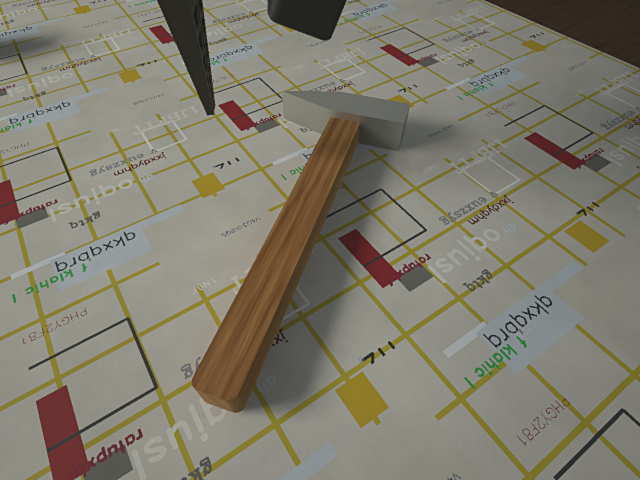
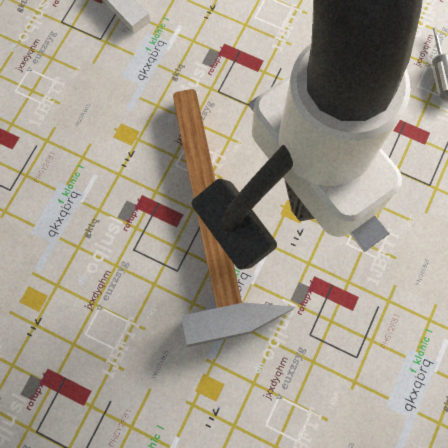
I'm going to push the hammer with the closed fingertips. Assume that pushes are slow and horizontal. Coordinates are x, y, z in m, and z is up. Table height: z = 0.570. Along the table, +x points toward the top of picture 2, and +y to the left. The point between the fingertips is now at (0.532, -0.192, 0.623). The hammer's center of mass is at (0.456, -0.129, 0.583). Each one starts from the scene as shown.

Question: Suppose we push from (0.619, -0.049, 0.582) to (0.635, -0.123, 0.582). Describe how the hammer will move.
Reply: It slides, and turns clockwise by about 15° (seen from above).

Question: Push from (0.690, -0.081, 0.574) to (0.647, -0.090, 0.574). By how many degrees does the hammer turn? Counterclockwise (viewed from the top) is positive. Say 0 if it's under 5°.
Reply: 0

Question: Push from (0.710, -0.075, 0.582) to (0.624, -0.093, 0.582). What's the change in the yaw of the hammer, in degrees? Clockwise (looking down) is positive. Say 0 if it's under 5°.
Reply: 0

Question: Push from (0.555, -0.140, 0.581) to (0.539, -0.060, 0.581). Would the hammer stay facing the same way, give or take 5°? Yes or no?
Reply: No

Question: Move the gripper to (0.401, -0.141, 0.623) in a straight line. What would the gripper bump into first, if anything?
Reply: Nothing

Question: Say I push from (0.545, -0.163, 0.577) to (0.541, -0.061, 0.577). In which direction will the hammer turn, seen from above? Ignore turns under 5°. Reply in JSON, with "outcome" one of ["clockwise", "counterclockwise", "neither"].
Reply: {"outcome": "counterclockwise"}

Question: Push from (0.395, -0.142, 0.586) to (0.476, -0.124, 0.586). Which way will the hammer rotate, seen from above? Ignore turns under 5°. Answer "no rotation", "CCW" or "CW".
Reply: no rotation

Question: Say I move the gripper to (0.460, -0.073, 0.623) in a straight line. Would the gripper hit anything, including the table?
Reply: No.
